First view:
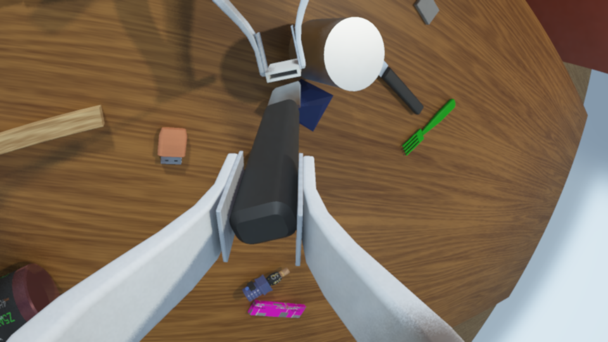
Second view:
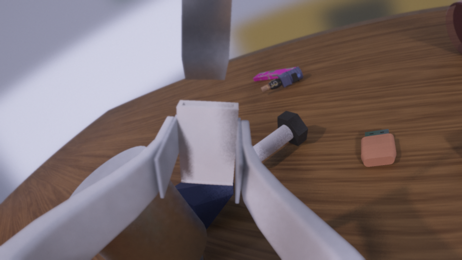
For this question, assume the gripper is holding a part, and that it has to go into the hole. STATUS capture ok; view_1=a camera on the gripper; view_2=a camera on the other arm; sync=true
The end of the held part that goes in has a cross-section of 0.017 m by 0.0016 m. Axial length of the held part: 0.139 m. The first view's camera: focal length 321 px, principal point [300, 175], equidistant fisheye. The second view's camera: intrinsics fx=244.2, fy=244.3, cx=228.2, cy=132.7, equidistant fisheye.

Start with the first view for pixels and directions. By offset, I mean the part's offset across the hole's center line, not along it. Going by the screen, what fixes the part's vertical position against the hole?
Bring it higher
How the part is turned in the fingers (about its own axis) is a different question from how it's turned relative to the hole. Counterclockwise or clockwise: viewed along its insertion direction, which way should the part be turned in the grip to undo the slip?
It should be turned clockwise in the grip.
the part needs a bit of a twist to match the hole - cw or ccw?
cw
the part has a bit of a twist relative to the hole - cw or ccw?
ccw
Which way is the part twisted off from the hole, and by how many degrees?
Counterclockwise, 6.0°
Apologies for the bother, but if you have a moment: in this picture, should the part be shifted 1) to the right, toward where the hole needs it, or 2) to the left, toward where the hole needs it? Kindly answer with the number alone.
2
